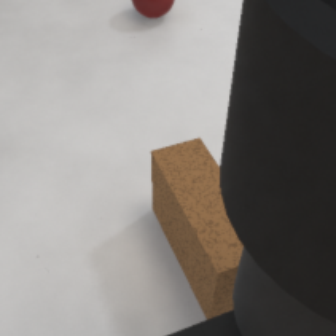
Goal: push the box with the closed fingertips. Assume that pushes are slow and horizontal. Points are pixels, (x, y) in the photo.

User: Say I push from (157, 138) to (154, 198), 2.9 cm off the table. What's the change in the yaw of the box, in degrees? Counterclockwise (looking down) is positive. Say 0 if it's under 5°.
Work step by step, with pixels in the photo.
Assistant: In the photo, it goes mostly down.
The center of mass is at (204, 227). Projected to the push's height, it's at (205, 220).
The push's line passes left of the center of mass.
Pushing down, left of the center of mass, turns it counterclockwise.
Answer: 10
